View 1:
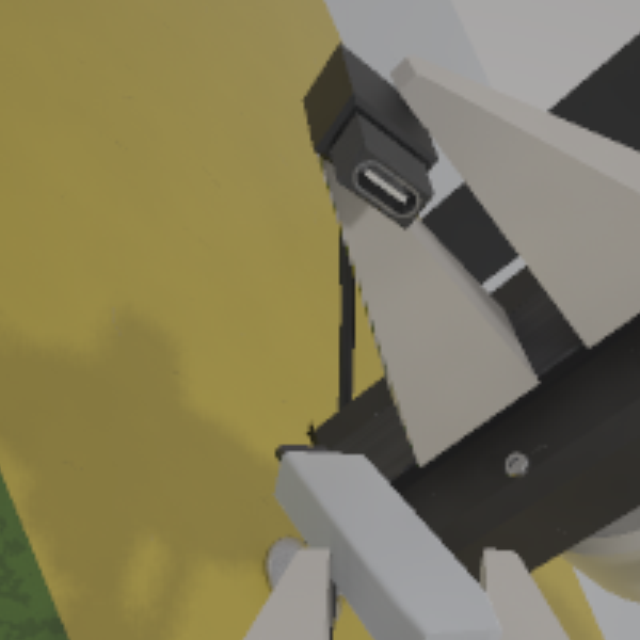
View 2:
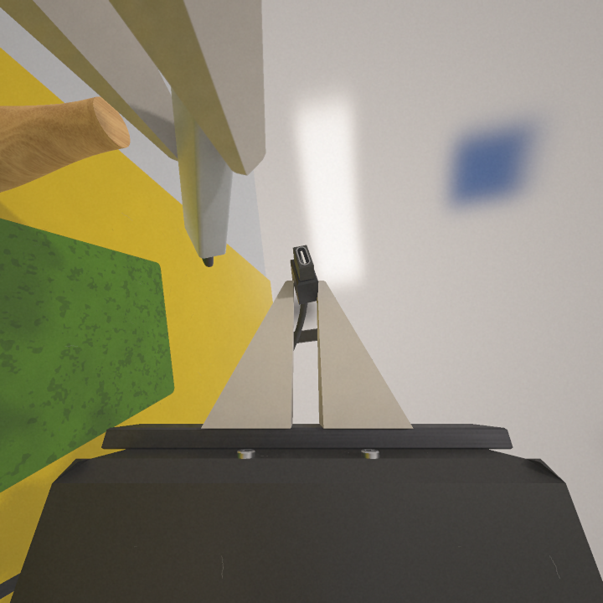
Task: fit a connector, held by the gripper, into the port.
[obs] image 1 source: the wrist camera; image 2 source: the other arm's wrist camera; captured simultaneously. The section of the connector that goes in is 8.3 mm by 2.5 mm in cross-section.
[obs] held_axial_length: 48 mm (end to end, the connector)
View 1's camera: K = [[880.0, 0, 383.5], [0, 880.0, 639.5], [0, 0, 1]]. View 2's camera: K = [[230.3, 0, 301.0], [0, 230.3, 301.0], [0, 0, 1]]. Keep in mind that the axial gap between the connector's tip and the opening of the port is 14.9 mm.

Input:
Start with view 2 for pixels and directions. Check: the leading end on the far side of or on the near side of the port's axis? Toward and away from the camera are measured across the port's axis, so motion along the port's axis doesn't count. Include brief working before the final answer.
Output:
View 2: leading end at (205, 257), port at (303, 255)
View 1: leading end at (301, 452), port at (387, 190)
Let g be the gap along the axis, d the offset away from view 2's camera, and s the offset to the right in view 2
s ≈ -32.4 mm
In view 2 it looks 0.9 mm out along the axis: 0.7 g + 0.69 d + 0.18 s = 0.9
In view 1 it looks 28.4 mm out along the axis: 0.5 g - 0.68 d - 0.54 s = 28.4
Solving: g = 14.7 mm, d = -5.2 mm
Answer: near side

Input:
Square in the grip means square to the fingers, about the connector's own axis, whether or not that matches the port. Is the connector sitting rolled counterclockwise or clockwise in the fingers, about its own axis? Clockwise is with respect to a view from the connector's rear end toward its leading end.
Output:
clockwise

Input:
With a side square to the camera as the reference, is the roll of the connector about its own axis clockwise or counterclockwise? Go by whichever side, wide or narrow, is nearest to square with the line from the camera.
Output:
counterclockwise

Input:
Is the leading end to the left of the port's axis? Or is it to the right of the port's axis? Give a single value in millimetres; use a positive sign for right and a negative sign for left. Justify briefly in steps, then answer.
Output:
Leading end at (205, 257), port at (303, 255)
Gap along the axis ≈ 14.9 mm
Pushed straight in, it lands at (221, 286)
Its miss has a component of 86.8 px left
Scale that way ≈ 2.68 px/mm
Offset = 86.8 / 2.68 = 32.4 mm
Answer: -32.4

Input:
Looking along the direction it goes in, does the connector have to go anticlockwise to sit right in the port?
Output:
No

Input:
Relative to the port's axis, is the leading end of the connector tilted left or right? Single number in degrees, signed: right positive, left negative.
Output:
-20

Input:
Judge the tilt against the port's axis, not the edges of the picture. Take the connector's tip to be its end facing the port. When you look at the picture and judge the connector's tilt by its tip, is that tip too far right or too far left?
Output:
The tip is too far left.
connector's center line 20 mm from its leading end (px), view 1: (356, 522)
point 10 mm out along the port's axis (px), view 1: (399, 233)
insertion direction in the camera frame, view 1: [-0.15, -0.82, 0.56]
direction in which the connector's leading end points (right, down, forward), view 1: [-0.42, -0.60, 0.68]
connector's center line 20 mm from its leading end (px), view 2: (204, 201)
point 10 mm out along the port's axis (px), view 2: (302, 235)
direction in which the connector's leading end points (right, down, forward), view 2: [-0.33, 0.51, 0.79]
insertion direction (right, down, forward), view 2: [0.04, 0.54, 0.84]
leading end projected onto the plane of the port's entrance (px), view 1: (291, 385)

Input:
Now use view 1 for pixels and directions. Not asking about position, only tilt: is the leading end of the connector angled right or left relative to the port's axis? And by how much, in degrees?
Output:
18° left

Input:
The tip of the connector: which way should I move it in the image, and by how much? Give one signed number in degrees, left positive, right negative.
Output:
-18°
